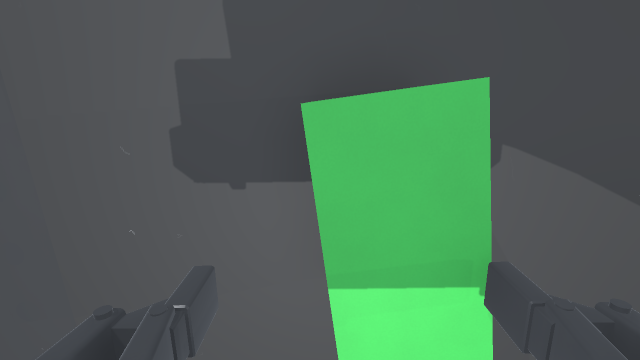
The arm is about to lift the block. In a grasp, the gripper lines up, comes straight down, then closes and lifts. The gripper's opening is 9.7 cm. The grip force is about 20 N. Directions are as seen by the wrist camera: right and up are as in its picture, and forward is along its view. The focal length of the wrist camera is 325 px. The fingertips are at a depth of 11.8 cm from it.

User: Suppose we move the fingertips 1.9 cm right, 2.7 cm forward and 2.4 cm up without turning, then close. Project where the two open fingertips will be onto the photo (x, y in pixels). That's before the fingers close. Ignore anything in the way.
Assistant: (278, 214) and (496, 210)

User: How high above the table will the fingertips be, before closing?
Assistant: 5.8 cm

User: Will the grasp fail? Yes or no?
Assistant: No

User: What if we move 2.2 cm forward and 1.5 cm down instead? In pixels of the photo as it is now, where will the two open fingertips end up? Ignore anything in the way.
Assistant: (233, 306) and (459, 303)

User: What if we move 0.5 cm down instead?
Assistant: (217, 301) and (485, 297)

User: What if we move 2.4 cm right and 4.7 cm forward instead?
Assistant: (294, 256) and (486, 254)

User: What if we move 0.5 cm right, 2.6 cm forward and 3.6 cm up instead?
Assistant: (248, 186) and (468, 183)

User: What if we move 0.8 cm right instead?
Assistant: (238, 287) and (506, 283)
